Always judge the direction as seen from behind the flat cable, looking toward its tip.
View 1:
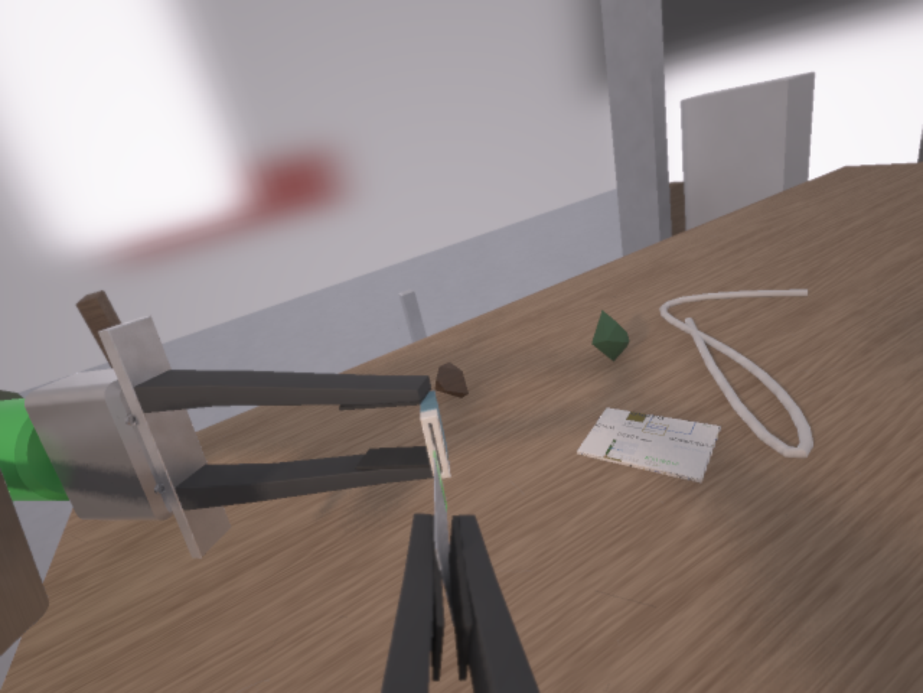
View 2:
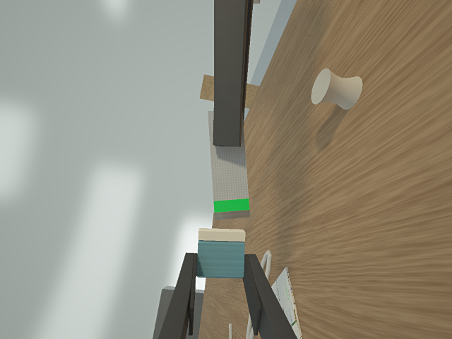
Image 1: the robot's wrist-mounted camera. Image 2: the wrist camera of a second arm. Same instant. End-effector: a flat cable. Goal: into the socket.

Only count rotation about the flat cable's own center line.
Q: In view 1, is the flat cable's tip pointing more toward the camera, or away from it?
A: Away

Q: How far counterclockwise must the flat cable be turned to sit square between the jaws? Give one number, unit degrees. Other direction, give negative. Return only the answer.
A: -15
